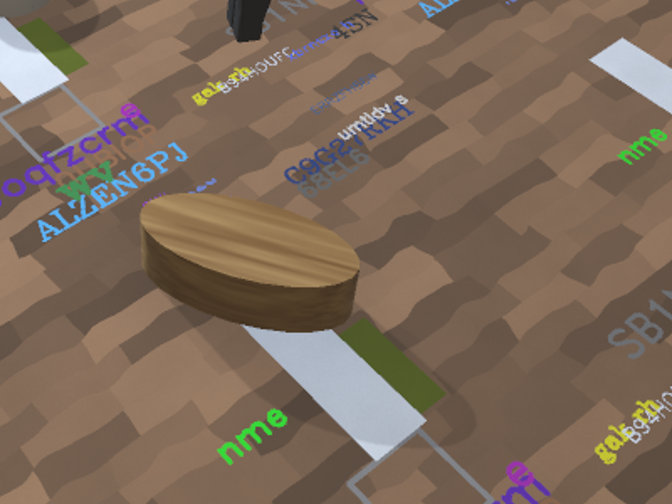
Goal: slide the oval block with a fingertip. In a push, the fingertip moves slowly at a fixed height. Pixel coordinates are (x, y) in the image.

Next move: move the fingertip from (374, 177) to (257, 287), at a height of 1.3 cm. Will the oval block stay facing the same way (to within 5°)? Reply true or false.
false
